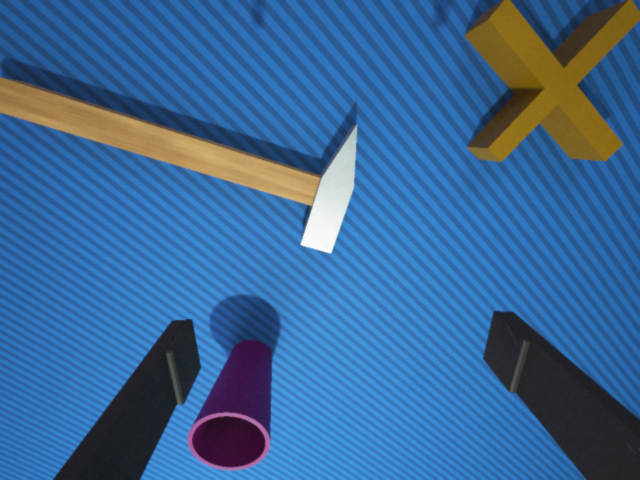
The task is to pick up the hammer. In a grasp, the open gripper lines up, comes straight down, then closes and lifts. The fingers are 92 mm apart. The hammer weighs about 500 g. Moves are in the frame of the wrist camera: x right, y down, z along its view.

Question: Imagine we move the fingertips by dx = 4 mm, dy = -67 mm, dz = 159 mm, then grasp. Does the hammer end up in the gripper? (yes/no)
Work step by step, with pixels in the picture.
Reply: Open fingertips: [280, 199] and [385, 198]
Their height above the table: 6 mm
Way in: a finger hits the hammer at [277, 195].
Answer: no
